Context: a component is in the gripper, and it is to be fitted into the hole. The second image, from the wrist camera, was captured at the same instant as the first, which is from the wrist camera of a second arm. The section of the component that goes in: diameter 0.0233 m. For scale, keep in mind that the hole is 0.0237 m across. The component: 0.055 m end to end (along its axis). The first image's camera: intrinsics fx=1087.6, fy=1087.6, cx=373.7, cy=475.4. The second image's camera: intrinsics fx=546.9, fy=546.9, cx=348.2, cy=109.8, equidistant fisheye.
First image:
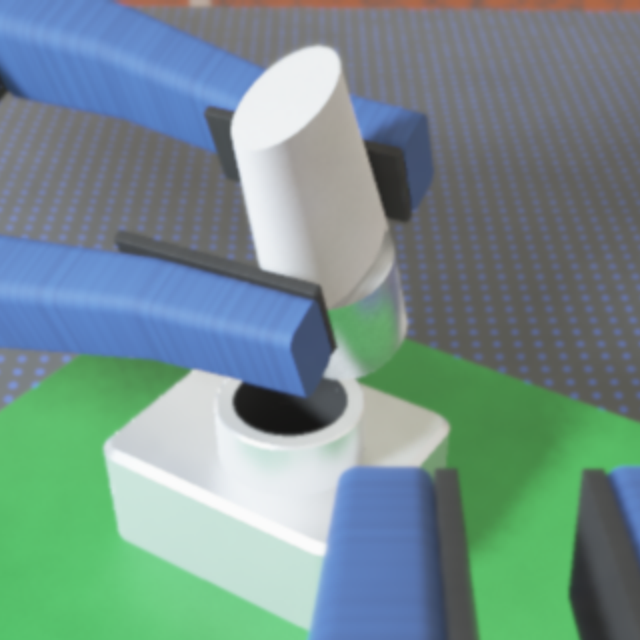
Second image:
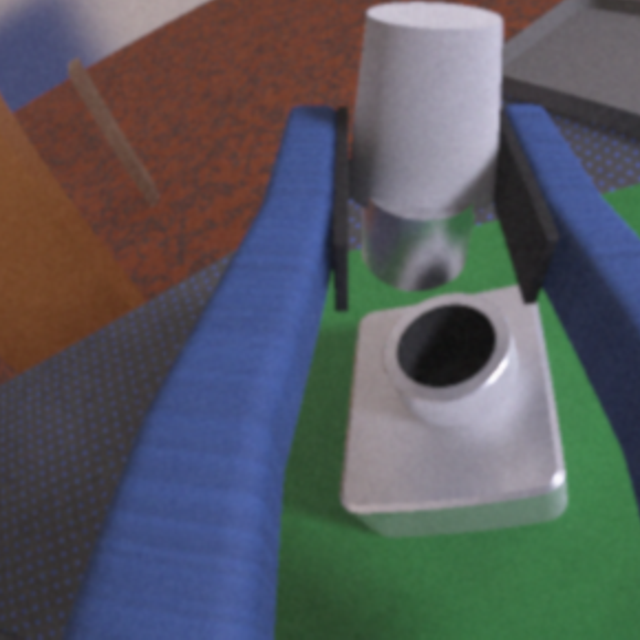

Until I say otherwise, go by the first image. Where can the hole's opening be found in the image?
(290, 399)

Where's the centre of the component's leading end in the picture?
(346, 331)

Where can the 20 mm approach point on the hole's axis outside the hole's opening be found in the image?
(287, 317)

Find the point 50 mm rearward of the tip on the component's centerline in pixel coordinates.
(293, 125)

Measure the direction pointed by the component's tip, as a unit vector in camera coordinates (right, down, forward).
[0.14, 0.51, 0.85]

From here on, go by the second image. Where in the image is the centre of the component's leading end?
(413, 254)

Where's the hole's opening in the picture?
(445, 344)

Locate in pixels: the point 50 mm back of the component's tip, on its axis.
(433, 44)

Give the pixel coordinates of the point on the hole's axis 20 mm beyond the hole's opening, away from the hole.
(424, 292)

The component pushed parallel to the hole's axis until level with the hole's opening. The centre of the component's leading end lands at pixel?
(434, 306)

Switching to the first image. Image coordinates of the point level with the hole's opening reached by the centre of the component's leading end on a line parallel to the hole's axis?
(345, 413)

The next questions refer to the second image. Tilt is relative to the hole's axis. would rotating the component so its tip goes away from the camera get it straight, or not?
no

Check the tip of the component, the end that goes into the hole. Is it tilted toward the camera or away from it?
Away from it

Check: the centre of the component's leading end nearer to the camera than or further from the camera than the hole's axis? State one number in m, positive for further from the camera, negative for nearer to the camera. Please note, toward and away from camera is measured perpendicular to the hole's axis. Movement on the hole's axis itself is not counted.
0.0120

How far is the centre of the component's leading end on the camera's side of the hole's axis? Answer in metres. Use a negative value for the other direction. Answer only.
-0.0120

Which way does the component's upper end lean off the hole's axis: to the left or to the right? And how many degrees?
right, 19 degrees

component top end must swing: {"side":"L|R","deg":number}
{"side":"L","deg":19}
